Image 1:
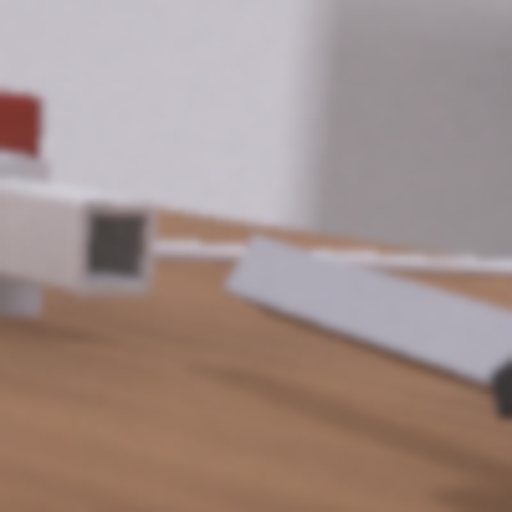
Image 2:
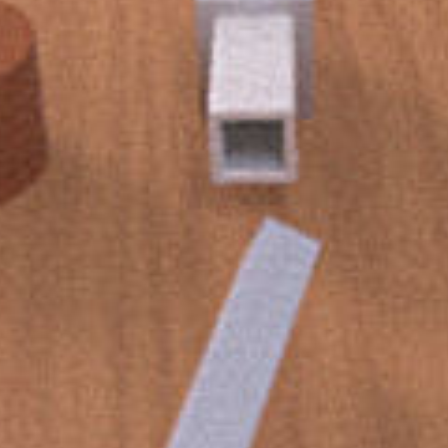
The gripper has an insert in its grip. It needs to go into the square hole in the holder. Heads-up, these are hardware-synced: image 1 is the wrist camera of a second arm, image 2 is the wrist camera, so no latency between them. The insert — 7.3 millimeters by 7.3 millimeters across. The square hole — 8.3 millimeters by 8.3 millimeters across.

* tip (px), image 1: (262, 276)
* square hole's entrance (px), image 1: (116, 247)
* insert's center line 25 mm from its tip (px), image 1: (366, 310)
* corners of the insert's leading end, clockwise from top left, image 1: (253, 234), (300, 263), (271, 316), (224, 288)
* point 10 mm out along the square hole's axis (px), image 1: (166, 257)
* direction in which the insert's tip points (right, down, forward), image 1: [-0.59, -0.20, 0.78]
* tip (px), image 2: (282, 250)
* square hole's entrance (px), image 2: (252, 147)
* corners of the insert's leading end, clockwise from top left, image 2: (267, 216), (320, 243), (296, 282), (244, 256)
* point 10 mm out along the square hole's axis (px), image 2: (251, 188)
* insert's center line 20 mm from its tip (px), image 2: (242, 354)
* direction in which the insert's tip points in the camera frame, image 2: [0.16, -0.67, 0.73]
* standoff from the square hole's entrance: 23 mm
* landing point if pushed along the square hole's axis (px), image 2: (281, 149)
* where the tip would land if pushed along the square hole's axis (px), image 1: (142, 251)
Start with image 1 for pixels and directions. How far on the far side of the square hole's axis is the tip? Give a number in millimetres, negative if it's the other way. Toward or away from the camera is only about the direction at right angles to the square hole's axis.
4
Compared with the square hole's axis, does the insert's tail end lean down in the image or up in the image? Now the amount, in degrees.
3° down
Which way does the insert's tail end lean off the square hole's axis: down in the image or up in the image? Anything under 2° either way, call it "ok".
down
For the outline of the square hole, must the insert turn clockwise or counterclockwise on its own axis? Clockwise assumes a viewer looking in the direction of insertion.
counterclockwise
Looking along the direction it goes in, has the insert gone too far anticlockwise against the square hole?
No
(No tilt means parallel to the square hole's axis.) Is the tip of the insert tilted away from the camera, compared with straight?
Yes
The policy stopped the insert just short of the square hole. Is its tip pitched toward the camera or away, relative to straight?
Its tip is pitched away from the camera.
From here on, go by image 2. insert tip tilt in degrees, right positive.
13
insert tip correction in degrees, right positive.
-13
